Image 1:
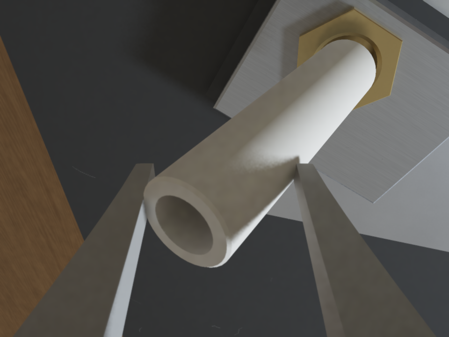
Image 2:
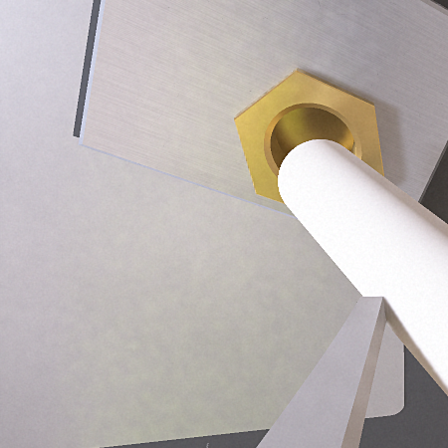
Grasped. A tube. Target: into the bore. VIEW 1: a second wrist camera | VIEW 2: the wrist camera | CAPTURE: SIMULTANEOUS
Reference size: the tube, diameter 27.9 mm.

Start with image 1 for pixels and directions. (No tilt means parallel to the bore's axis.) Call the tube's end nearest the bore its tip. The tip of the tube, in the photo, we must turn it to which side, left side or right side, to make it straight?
left

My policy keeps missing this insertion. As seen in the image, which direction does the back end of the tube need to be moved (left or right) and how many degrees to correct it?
Right, 20 degrees

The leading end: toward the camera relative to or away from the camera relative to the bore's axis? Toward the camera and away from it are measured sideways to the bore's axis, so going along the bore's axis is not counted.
Toward

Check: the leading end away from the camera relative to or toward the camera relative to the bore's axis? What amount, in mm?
Toward, 5 mm
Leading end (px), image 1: [344, 70]
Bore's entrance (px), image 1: [345, 67]
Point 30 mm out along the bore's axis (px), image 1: [347, 92]
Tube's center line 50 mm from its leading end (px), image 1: [297, 115]
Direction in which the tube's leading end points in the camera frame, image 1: [0.55, -0.50, 0.67]
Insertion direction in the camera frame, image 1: [0.22, -0.57, 0.79]
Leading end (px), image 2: [320, 180]
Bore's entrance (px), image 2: [313, 151]
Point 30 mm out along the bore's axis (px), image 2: [311, 183]
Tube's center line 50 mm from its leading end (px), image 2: [382, 239]
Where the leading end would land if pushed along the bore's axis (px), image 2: [321, 163]
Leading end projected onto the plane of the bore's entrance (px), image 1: [343, 57]

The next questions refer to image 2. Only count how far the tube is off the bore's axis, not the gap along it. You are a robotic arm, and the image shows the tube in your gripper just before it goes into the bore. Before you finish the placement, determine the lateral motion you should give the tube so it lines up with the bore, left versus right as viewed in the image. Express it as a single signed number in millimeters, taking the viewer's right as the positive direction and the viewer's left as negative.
-3 mm

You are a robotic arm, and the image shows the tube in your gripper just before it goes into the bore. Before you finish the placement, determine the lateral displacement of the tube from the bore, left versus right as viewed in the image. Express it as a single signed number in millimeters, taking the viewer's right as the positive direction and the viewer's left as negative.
+3 mm
